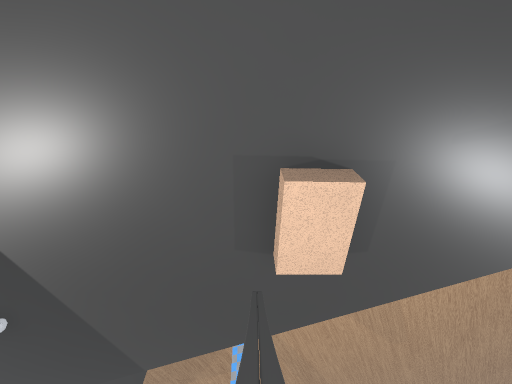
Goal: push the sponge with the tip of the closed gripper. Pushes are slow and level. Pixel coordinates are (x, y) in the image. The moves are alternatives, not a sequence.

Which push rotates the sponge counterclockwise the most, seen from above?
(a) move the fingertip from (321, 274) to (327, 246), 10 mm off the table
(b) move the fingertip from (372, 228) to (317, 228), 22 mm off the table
(a)

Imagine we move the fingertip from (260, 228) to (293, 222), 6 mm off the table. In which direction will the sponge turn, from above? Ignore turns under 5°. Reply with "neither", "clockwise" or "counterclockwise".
neither

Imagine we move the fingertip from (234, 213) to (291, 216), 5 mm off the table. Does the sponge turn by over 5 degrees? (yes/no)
no

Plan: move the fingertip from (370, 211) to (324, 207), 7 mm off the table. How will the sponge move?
It slides, and turns counterclockwise by about 15° (seen from above).

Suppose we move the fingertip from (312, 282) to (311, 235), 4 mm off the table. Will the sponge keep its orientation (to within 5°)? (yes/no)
yes

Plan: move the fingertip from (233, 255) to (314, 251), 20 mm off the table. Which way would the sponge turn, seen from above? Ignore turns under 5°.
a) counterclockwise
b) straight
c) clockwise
a

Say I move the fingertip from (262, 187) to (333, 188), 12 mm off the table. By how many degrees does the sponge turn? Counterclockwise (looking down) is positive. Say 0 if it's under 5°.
-38

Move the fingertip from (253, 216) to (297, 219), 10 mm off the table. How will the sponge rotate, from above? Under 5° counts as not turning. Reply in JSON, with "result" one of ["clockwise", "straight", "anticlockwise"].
{"result": "straight"}

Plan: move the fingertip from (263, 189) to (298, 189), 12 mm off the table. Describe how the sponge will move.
It slides, and turns clockwise by about 15° (seen from above).

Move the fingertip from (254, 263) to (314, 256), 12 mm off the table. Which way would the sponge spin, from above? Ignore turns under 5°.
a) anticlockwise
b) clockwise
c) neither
a

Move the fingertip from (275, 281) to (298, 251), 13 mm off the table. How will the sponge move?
It slides along with almost no turn.

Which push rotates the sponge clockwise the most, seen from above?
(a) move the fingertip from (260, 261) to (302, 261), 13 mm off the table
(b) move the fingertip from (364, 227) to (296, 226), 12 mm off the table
(b)
